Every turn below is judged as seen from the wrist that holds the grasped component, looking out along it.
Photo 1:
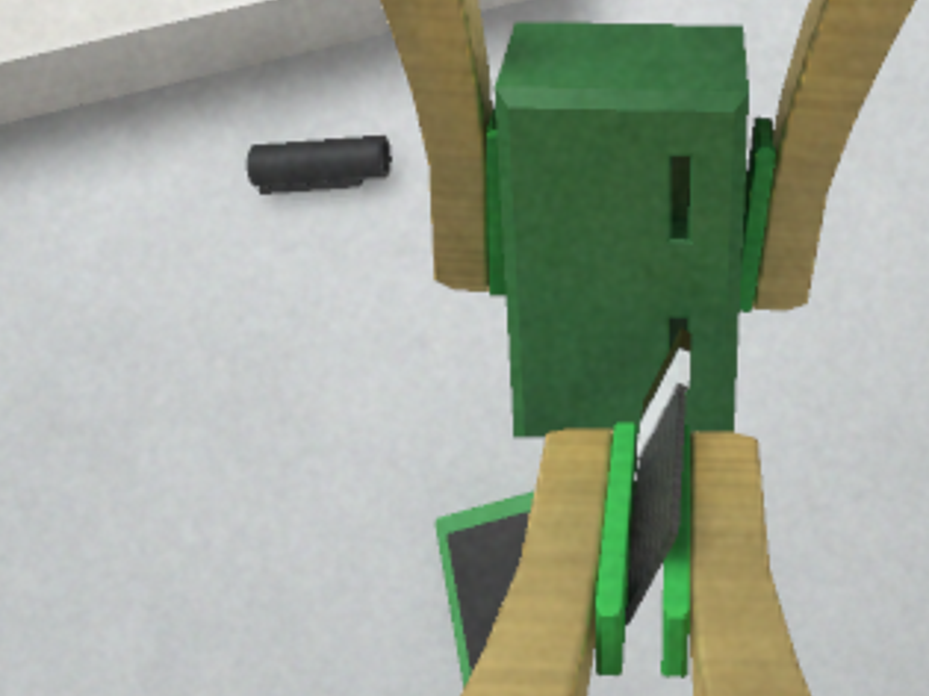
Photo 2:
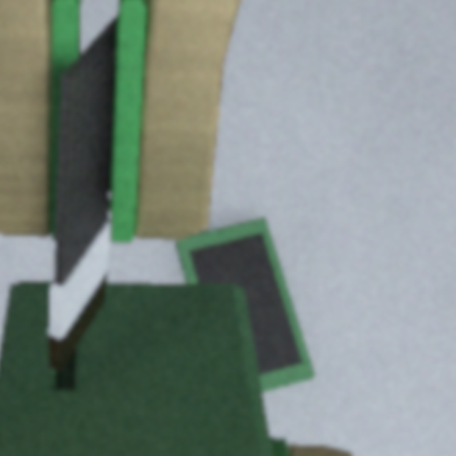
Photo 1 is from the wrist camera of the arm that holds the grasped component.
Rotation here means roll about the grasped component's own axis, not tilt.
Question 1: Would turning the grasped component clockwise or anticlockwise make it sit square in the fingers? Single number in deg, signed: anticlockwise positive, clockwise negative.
24
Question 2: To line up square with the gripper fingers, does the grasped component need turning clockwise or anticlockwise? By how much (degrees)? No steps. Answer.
24 degrees anticlockwise
